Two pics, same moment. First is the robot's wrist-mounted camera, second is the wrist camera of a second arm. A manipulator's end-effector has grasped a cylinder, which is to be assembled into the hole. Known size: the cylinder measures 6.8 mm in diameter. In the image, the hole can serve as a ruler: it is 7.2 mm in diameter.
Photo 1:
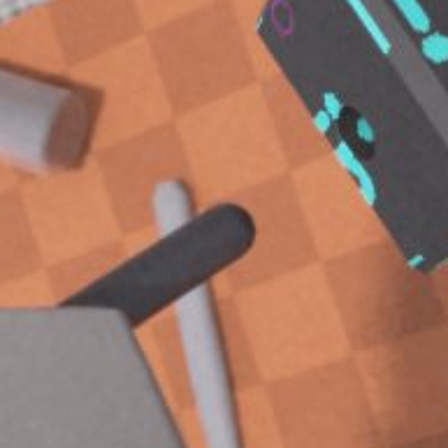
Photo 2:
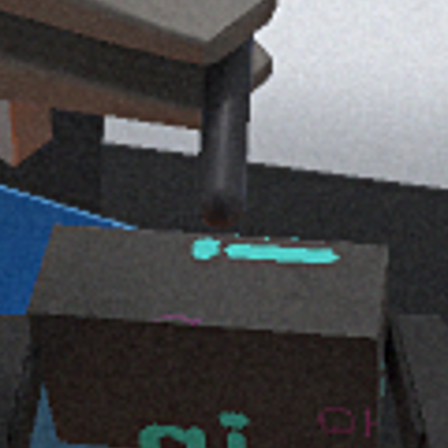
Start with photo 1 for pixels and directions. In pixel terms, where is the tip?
(247, 218)
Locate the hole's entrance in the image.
(354, 134)
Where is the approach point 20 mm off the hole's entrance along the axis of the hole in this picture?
(217, 207)
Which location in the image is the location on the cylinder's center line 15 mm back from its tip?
(149, 282)
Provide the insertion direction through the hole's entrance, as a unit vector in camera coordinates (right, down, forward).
[0.84, -0.46, 0.30]
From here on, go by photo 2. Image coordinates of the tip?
(218, 222)
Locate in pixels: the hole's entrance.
(217, 314)
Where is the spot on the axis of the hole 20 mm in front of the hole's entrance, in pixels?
(240, 202)
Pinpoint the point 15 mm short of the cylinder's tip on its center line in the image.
(224, 137)
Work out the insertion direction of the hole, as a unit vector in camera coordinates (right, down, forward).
[-0.15, 0.73, -0.66]
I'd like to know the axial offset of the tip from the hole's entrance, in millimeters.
17.1
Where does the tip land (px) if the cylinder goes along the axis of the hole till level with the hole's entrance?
(198, 318)
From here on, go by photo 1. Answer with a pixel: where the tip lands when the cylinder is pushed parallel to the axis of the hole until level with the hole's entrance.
(362, 155)
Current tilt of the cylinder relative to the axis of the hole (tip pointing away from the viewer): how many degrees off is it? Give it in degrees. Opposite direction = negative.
8
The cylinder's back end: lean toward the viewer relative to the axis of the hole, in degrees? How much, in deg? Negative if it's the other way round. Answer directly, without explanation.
8
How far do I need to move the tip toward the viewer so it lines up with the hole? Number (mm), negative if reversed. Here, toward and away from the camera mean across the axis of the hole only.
0.5
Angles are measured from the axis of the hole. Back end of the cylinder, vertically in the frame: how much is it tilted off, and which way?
4°, down
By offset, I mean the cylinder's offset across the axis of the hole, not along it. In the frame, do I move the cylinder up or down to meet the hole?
up
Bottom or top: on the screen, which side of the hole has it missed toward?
bottom
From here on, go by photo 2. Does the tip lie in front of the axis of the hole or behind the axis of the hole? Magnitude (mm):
1.6 mm behind
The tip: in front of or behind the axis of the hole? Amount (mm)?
1.6 mm behind
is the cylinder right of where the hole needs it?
no
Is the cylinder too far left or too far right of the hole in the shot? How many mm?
Left, 2.3 mm
